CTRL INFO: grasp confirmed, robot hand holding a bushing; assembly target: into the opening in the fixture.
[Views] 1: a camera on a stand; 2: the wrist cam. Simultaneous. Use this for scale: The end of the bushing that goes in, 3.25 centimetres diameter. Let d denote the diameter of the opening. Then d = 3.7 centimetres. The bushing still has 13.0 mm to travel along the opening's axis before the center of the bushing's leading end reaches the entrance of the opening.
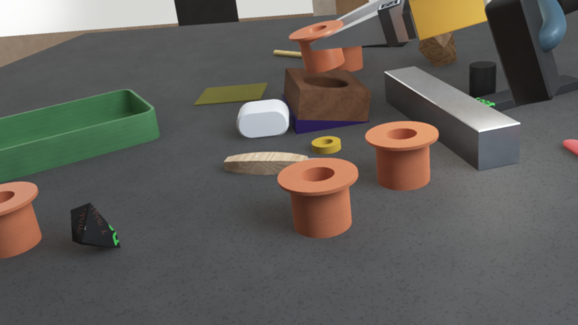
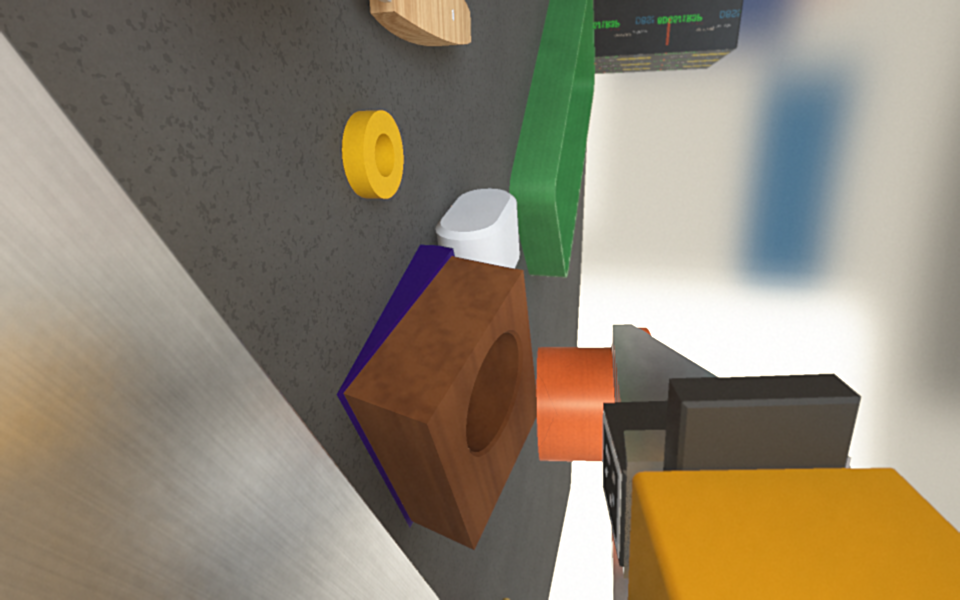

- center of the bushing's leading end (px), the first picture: [325, 65]
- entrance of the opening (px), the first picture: [325, 81]
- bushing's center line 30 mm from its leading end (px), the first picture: [315, 30]
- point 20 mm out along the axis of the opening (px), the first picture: [328, 57]
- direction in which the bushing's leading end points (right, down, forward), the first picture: [0.28, 0.88, 0.39]
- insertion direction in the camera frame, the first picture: [-0.08, 0.93, 0.36]
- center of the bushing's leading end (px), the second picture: [539, 402]
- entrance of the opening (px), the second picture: [497, 392]
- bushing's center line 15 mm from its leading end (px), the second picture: [591, 403]
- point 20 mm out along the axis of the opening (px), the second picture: [560, 412]
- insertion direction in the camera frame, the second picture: [-0.89, -0.21, 0.41]
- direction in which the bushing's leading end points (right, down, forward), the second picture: [-0.99, 0.02, 0.16]
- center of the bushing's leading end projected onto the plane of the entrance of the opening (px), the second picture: [499, 390]
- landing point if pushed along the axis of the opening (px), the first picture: [323, 81]
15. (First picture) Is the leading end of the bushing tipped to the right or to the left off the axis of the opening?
right
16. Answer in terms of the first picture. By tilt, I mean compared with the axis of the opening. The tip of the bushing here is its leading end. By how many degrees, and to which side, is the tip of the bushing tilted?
20.3° to the right
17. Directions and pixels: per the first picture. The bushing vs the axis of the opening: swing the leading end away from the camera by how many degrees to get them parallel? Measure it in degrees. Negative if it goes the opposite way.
-4.1
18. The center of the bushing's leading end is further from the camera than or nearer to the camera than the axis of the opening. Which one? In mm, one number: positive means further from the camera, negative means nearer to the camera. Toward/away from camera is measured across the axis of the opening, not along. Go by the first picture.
0.2
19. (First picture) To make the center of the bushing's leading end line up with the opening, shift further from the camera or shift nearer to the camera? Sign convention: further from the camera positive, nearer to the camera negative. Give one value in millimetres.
-0.2
